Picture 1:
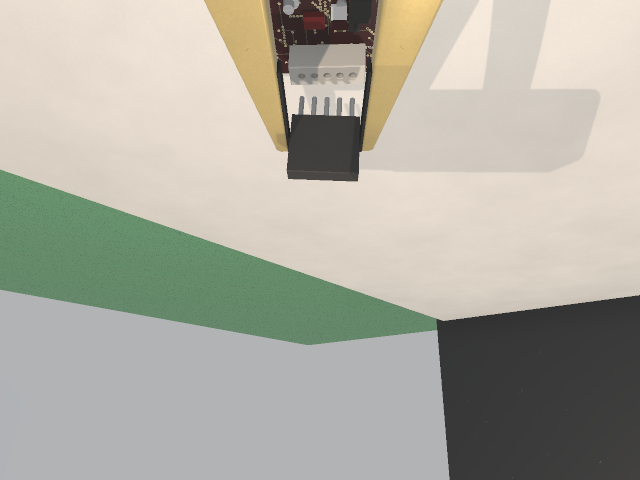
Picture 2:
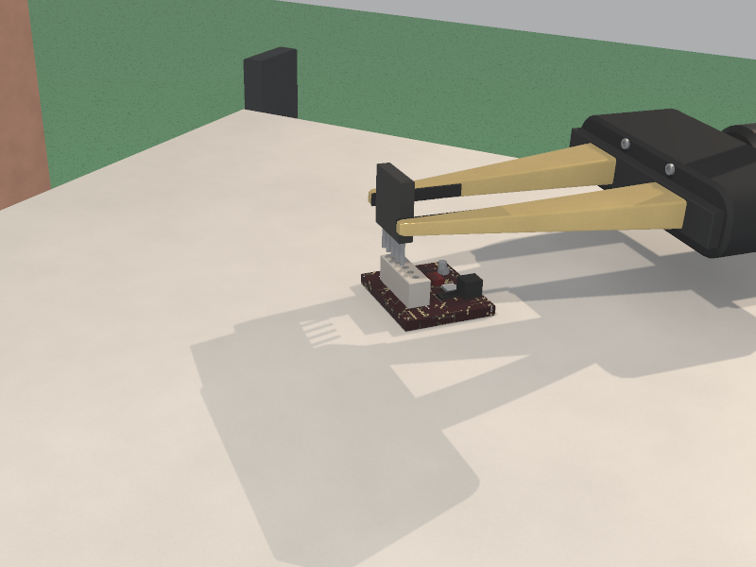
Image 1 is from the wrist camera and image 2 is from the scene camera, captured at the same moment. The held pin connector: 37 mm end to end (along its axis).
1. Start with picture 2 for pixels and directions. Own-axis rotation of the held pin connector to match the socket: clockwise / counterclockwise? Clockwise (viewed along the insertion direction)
Counterclockwise

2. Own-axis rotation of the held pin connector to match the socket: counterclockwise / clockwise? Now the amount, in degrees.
2 deg counterclockwise

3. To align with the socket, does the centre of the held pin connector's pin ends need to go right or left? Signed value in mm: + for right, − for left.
5.3

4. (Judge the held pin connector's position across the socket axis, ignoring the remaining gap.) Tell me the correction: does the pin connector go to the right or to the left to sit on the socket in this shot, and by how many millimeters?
To the right, 5.3 millimeters

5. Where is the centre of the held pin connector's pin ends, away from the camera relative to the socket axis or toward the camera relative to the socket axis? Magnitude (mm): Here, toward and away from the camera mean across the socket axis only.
2.4 mm toward

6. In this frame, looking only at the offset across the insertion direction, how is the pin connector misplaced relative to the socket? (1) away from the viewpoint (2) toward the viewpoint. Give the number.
2

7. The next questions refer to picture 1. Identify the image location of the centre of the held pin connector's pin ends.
(327, 98)

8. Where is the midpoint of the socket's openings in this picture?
(327, 76)

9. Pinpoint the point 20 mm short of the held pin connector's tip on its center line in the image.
(324, 139)

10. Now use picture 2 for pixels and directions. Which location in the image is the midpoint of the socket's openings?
(405, 267)

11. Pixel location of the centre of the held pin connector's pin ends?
(392, 255)

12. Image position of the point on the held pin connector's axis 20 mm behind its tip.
(394, 210)

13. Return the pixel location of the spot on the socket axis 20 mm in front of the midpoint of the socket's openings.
(407, 223)

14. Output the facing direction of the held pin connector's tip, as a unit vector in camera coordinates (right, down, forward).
[-0.02, 0.91, 0.41]

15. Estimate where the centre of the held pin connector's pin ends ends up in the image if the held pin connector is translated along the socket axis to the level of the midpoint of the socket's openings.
(392, 269)

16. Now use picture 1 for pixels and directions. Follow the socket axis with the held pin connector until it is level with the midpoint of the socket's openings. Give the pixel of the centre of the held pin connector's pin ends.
(327, 86)

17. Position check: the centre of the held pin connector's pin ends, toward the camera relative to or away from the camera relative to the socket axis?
Away

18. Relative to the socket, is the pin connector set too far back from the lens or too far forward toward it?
Too far back from the lens, 5.8 mm.

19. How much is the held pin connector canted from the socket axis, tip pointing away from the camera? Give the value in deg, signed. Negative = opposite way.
0
